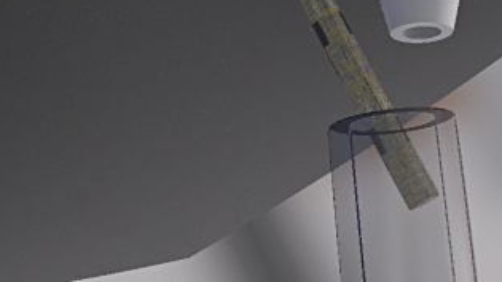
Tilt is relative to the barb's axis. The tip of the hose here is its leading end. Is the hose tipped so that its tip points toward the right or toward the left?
Its tip points toward the left.
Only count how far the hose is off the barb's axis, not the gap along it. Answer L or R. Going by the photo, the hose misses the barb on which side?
L
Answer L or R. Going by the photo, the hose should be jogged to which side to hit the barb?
R
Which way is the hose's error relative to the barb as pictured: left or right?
Left
